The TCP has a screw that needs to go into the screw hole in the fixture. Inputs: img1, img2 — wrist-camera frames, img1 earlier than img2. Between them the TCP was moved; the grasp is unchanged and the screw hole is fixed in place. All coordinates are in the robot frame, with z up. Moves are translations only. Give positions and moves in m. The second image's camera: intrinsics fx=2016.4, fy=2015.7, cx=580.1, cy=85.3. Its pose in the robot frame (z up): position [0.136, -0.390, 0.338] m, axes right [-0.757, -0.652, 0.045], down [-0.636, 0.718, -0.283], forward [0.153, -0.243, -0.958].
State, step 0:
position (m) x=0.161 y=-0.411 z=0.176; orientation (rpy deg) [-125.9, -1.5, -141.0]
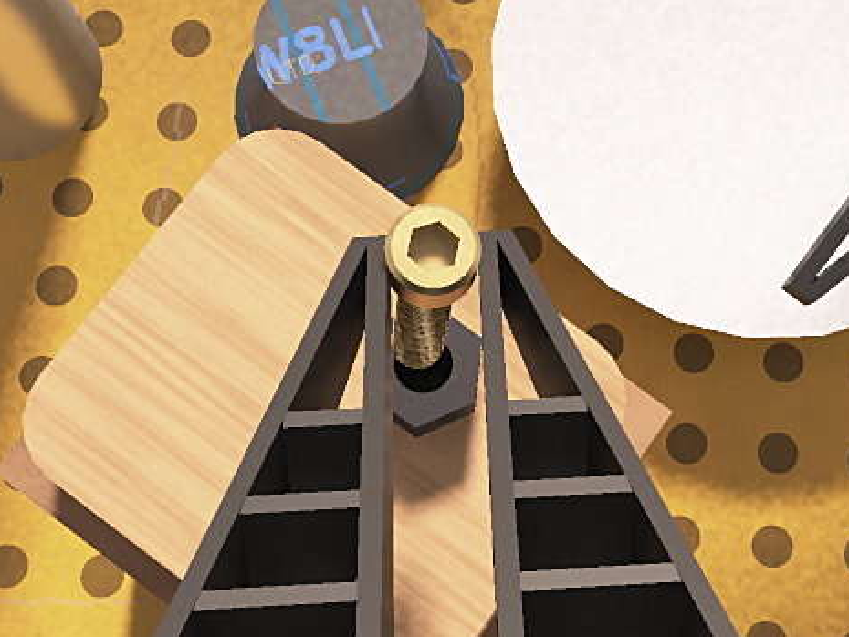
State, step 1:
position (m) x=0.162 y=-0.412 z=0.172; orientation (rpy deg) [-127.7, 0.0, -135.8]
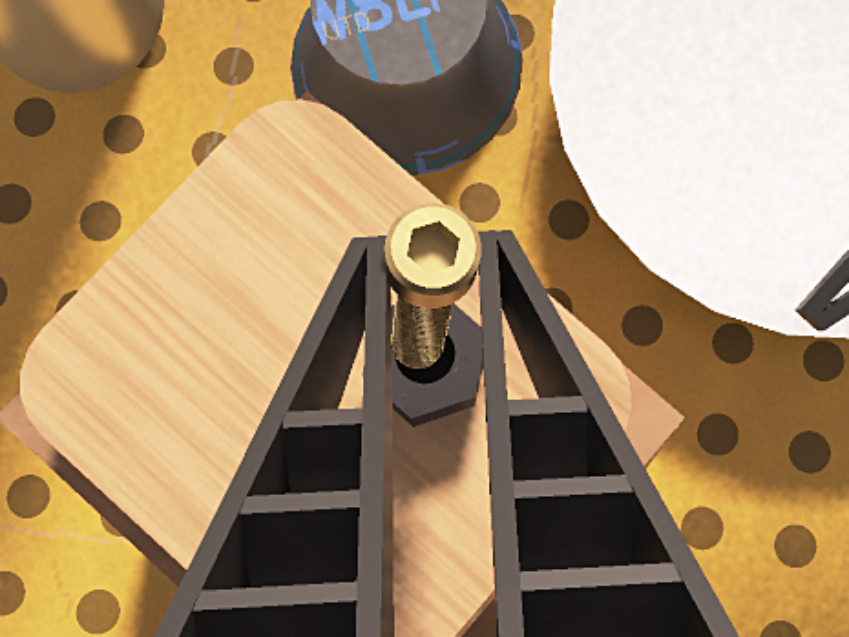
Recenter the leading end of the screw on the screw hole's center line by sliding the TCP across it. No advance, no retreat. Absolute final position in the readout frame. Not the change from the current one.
x=0.162 y=-0.412 z=0.172
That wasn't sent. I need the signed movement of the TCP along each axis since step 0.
x=0.001 y=-0.001 z=-0.004
